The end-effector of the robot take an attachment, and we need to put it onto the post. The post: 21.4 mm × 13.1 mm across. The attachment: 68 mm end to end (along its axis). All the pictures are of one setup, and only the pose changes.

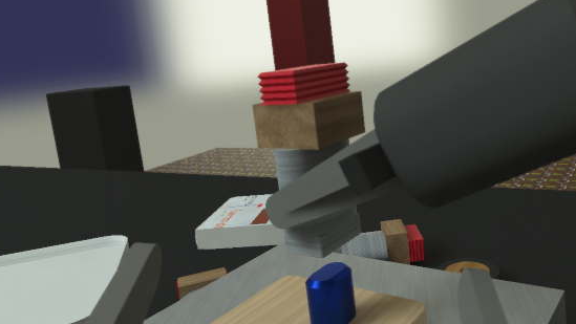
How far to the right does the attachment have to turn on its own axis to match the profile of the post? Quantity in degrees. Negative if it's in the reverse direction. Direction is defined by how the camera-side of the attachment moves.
0
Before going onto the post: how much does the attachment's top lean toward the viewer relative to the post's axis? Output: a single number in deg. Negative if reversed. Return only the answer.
0
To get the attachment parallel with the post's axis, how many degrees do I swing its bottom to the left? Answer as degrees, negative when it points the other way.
0
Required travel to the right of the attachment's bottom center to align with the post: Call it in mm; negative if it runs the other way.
0.0
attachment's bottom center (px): (324, 242)
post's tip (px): (328, 271)
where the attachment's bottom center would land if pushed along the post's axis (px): (328, 270)
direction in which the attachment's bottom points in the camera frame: [0.10, 0.98, 0.15]

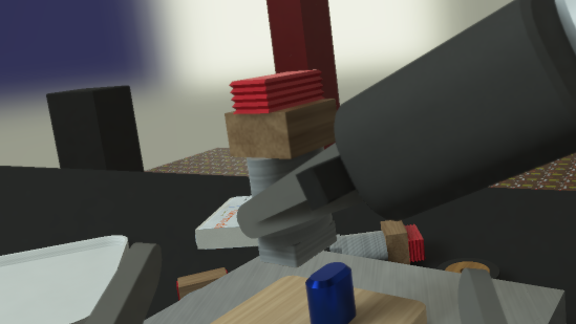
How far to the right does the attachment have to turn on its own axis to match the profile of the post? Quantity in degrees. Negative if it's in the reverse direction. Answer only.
-2
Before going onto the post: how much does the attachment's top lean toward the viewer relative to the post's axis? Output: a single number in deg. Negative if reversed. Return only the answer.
0
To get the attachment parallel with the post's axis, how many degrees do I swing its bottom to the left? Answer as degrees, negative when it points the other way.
0
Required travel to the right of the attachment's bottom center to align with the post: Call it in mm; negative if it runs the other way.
9.9
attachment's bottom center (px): (299, 251)
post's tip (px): (328, 271)
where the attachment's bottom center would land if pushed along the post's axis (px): (302, 275)
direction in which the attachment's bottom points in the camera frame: [0.10, 0.98, 0.16]

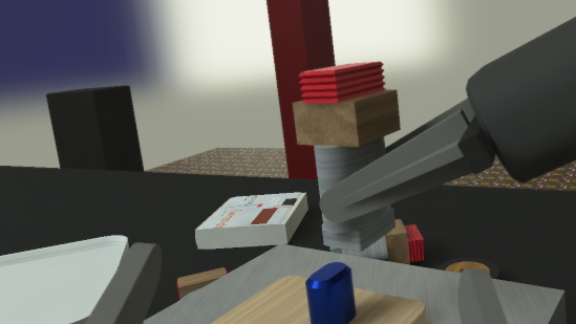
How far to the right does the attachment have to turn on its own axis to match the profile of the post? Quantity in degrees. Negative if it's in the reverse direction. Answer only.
1
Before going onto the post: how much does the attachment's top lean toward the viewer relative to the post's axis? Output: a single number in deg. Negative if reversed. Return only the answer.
0
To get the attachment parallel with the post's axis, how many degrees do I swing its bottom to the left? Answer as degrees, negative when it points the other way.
0
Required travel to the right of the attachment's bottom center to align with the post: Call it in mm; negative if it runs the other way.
-14.2
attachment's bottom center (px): (360, 236)
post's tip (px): (328, 271)
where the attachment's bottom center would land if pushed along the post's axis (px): (363, 260)
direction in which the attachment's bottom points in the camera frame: [0.10, 0.98, 0.16]

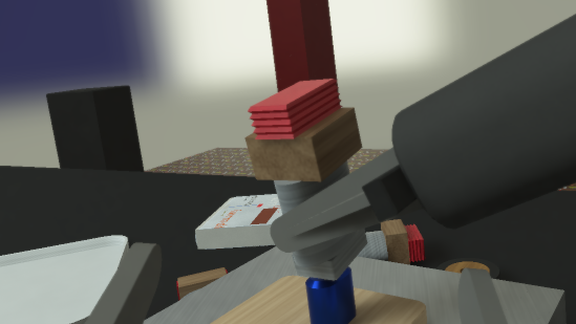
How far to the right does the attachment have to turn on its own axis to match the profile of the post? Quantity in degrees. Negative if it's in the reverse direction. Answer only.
-4
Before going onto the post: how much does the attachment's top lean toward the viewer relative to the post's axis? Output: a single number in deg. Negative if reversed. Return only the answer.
7
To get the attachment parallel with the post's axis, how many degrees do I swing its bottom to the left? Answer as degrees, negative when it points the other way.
6
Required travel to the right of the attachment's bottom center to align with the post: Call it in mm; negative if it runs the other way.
-2.5
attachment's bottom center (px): (333, 258)
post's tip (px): (328, 271)
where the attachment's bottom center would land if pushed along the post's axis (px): (334, 270)
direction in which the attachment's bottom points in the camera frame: [0.19, 0.94, 0.28]

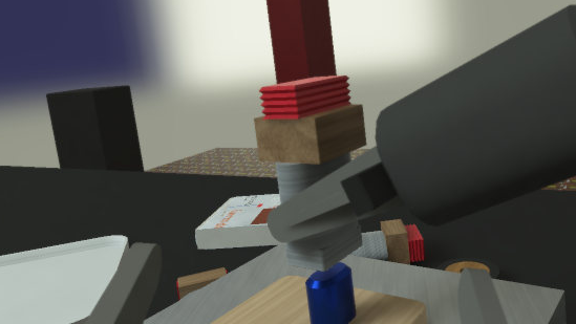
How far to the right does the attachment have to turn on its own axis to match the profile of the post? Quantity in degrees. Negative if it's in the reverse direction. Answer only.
0
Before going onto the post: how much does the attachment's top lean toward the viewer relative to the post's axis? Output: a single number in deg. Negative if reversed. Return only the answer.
0
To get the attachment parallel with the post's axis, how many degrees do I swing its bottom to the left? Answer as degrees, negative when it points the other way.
0
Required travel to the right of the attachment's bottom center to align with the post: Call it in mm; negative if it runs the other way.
0.0
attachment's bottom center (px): (326, 254)
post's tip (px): (328, 271)
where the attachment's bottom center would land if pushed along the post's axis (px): (328, 271)
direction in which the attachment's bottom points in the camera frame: [0.10, 0.98, 0.15]

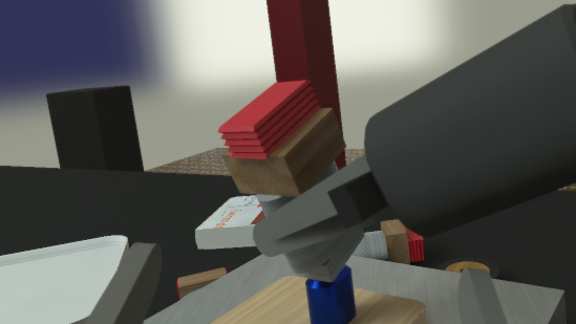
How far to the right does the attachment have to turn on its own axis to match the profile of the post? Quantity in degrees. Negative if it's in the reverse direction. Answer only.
0
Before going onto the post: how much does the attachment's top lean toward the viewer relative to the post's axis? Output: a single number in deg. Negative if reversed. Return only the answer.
15
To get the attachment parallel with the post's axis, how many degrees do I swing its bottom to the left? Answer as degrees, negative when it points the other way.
14
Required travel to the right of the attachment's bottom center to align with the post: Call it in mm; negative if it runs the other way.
-1.8
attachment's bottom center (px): (331, 254)
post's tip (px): (328, 271)
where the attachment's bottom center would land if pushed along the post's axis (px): (332, 270)
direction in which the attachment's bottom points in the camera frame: [0.30, 0.86, 0.42]
